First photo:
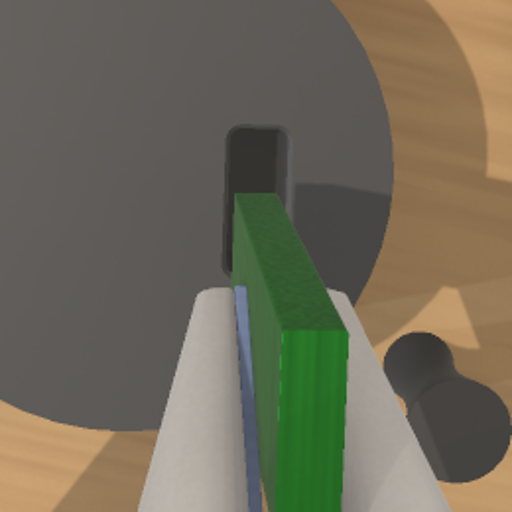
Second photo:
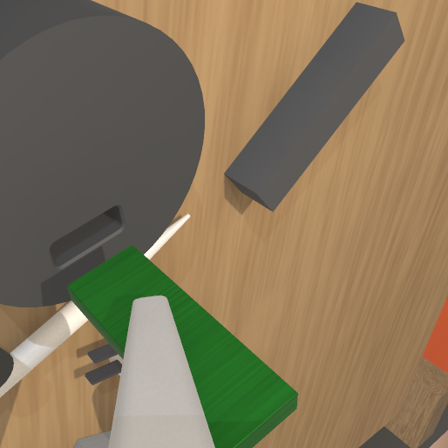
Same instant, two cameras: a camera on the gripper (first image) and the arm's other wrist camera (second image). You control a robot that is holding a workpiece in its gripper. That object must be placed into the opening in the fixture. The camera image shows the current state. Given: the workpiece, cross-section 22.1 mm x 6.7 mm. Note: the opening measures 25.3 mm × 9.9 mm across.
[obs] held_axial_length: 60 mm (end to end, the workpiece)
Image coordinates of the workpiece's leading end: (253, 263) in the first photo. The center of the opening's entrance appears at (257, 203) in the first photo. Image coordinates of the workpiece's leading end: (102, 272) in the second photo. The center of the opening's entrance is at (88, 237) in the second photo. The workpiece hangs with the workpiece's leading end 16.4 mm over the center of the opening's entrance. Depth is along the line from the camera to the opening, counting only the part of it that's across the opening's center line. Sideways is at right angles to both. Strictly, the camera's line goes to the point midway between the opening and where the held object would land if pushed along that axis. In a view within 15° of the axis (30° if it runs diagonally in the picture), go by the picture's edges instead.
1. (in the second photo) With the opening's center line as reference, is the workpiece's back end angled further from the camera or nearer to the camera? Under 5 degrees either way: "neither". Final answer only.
neither

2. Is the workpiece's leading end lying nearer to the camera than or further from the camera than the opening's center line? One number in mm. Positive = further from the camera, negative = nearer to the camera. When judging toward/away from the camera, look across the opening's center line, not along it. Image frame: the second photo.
-3.8

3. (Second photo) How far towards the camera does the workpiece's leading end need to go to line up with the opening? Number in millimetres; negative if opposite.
-3.8

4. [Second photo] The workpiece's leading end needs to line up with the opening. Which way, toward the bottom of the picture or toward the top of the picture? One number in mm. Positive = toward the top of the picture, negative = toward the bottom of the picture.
4.5

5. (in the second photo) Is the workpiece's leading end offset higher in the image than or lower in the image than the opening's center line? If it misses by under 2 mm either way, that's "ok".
lower

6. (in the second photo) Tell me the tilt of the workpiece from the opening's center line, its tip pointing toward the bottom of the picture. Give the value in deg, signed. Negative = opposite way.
-1

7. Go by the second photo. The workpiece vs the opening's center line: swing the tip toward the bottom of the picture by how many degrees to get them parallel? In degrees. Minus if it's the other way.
1
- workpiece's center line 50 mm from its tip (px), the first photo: (298, 397)
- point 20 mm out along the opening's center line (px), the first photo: (269, 233)
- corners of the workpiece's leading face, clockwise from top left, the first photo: (234, 192), (278, 193), (272, 332), (229, 332)
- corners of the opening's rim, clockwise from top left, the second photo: (49, 247), (119, 205), (124, 228), (57, 270)
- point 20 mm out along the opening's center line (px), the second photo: (127, 273)
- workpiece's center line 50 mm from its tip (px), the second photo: (228, 399)
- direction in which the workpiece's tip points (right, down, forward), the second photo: [-0.57, -0.45, 0.68]
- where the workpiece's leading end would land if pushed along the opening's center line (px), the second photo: (72, 242)
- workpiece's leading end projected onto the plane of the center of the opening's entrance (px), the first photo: (245, 235)
